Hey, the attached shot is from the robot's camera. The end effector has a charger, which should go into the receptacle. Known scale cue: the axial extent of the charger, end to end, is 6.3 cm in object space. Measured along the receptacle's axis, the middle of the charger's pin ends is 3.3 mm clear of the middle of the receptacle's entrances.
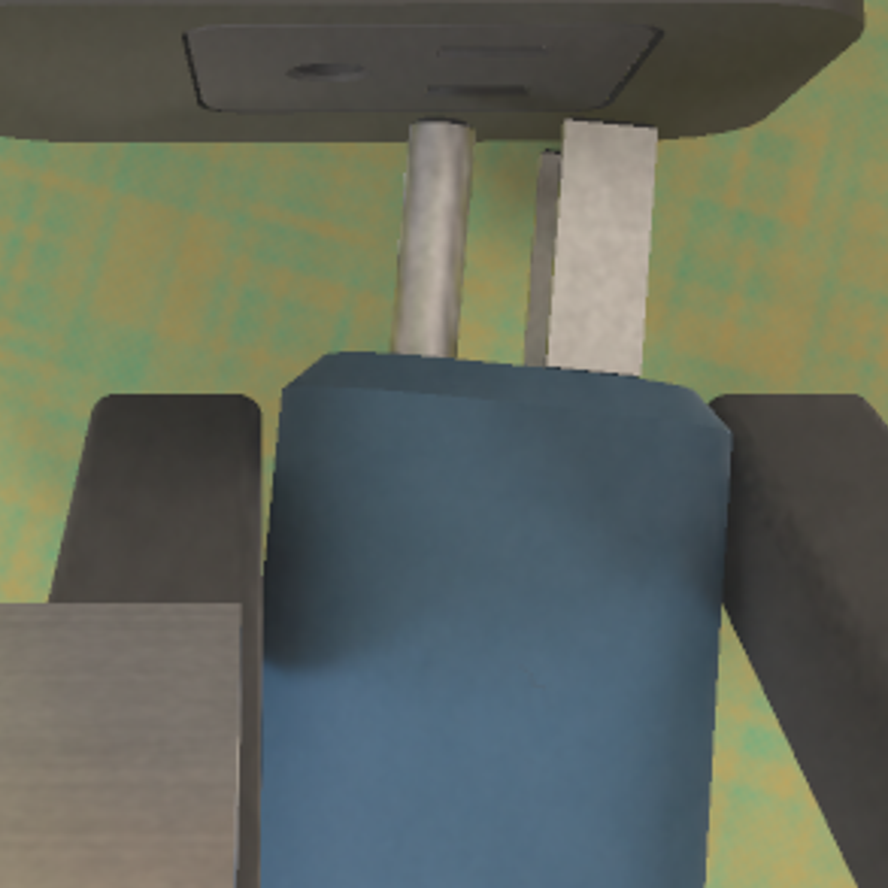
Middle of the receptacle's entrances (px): x=413, y=72
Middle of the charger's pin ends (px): x=524, y=130
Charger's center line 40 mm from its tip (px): x=478, y=703
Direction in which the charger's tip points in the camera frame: [0.10, -0.98, 0.19]
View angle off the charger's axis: 79°
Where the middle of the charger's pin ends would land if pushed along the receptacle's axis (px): x=523, y=86

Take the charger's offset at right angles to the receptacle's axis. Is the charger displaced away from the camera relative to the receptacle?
Yes

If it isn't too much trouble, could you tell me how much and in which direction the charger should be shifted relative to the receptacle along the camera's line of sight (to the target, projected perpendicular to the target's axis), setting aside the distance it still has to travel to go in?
5.5 mm toward the camera

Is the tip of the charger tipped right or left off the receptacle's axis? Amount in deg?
Right, 6°

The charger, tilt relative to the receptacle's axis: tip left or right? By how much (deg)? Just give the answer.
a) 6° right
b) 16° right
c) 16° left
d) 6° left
a

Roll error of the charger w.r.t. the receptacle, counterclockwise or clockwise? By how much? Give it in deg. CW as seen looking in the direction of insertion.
Clockwise, 1°

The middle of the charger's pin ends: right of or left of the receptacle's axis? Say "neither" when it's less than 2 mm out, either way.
Right

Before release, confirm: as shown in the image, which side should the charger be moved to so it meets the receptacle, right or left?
Left
